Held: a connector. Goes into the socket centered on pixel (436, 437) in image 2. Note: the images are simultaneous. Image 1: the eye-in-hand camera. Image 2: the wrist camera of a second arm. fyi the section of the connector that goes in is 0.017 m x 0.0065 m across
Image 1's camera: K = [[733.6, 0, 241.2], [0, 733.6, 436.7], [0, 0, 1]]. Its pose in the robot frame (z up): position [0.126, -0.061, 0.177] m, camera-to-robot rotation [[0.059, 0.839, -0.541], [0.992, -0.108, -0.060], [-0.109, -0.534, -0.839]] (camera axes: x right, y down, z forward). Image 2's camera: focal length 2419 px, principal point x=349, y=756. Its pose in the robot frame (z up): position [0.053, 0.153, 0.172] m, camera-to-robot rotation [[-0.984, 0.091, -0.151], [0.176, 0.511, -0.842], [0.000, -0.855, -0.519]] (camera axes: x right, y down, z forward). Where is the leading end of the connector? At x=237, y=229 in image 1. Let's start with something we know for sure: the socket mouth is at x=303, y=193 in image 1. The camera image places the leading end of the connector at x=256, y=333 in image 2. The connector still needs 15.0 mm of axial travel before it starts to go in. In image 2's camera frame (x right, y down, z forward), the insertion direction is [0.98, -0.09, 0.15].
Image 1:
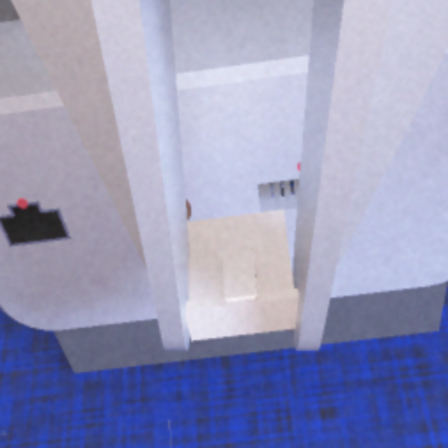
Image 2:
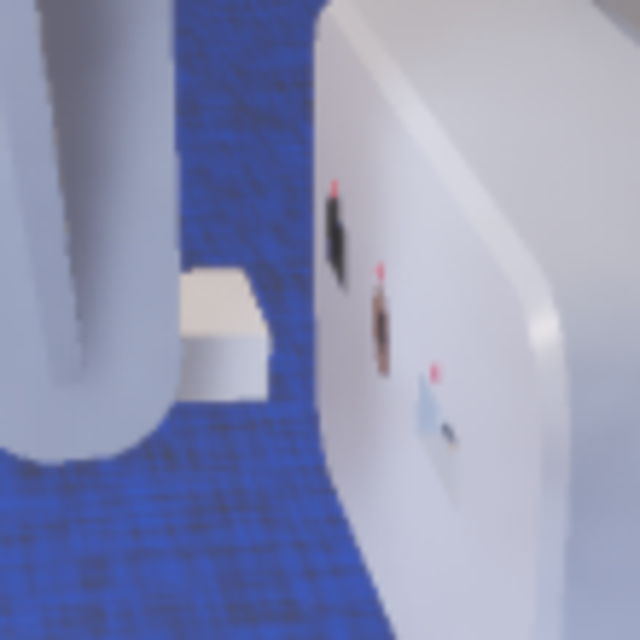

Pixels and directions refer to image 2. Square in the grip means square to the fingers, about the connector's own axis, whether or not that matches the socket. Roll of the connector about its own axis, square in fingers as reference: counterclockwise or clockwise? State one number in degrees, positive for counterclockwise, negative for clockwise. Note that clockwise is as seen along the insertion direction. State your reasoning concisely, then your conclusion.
Across its leading end, its midline runs from x=255, y=365 to x=257, y=301
Square in the fingers, that would run from x=255, y=363 to x=257, y=302
So it's rolled about 7° counterclockwise
Answer: 7
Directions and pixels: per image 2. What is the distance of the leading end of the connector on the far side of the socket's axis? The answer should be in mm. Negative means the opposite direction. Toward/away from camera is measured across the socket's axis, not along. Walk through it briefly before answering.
Image 2: leading end at x=256, y=333, socket at x=436, y=437
Image 1: leading end at x=237, y=229, socket at x=303, y=193
Let g be the gap along the axis, d the offset away from image 2's camera, and s the offset downward in image 2
s ≈ -10.9 mm
In image 2 it looks 16.6 mm out along the axis: 0.98 g + 0.2 d = 16.6
In image 1 it looks -12.6 mm across the axis (right is positive): -0.95 d + 0.3 s = -12.6
Solving: g = 14.9 mm, d = 9.8 mm
Answer: 9.8
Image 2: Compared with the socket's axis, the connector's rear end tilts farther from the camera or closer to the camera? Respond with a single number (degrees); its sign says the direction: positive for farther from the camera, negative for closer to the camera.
-1
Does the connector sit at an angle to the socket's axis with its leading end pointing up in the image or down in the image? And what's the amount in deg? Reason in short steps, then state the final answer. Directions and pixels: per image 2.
Leading end at x=256, y=333
10 mm back along its center line: x=152, y=335
If it were straight, that would be at x=152, y=340
The difference has a component of 4.3 px up in the image
At about 10.64 px/mm, that's 4.3 / 10.64 = 0.4 mm
Its rear end leans asin(0.4 / 10) = 2° that way, so its leading end points down in the image
Answer: Down, 2°
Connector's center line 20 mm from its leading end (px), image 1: x=243, y=308
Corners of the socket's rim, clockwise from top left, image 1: x=257, y=184, x=348, y=172, x=348, y=201, x=260, y=213
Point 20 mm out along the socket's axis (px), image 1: x=315, y=265
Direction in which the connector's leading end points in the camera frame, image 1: [-0.05, -0.82, 0.58]
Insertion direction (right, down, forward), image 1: [-0.06, -0.84, 0.54]
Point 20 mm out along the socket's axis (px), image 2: x=224, y=452
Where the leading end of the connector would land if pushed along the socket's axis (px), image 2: x=409, y=323
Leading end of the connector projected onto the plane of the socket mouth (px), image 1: x=233, y=175
